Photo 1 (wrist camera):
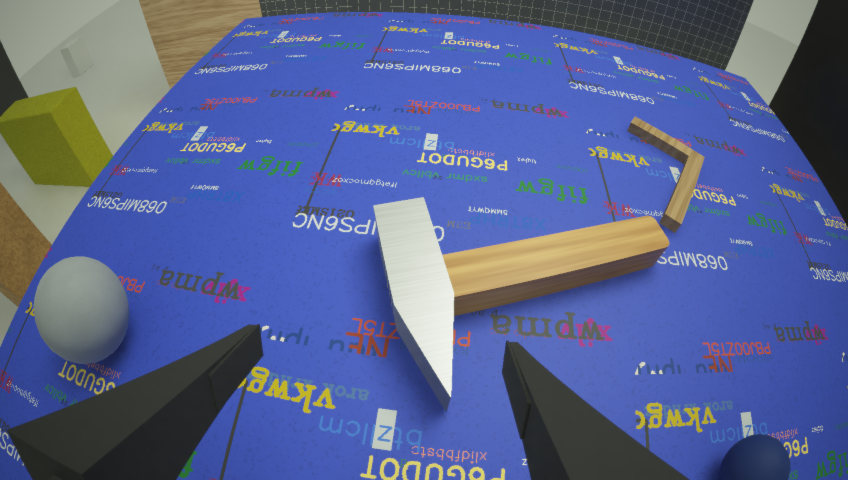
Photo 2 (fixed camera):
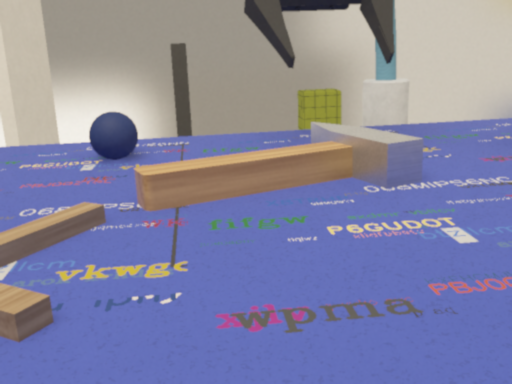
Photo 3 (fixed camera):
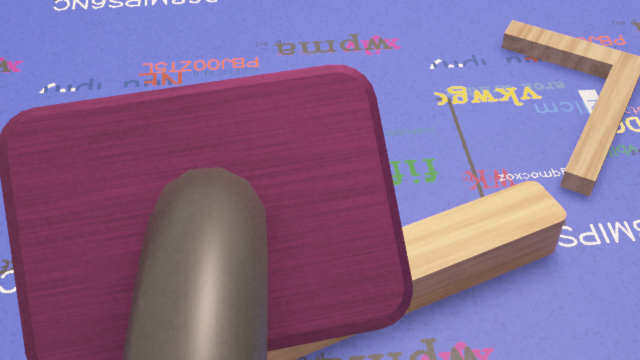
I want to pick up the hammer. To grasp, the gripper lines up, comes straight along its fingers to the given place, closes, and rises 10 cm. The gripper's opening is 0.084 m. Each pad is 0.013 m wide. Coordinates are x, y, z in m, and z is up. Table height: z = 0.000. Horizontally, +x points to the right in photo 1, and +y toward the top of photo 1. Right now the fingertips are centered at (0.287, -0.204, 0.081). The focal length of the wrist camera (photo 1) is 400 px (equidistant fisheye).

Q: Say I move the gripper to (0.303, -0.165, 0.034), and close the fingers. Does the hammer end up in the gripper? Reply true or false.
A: false
